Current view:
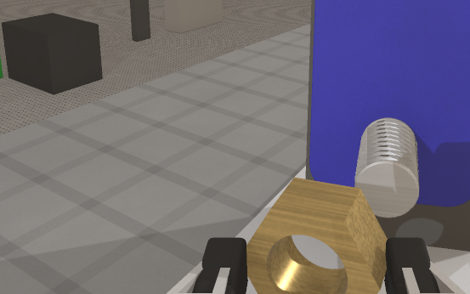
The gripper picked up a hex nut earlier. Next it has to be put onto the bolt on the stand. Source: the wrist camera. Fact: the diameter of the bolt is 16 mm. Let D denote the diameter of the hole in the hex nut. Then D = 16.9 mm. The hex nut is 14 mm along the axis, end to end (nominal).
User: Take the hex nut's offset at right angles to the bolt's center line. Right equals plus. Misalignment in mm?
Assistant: -12 mm
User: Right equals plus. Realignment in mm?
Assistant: 12 mm
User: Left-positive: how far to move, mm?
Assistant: -12 mm
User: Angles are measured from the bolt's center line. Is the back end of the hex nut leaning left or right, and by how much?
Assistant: Left, 9.4°
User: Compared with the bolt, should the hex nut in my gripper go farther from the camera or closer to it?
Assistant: It should go closer to the camera.
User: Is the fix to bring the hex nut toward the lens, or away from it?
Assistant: Toward the lens, 5 mm.
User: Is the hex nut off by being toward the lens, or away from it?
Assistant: Away from the lens, 5 mm.
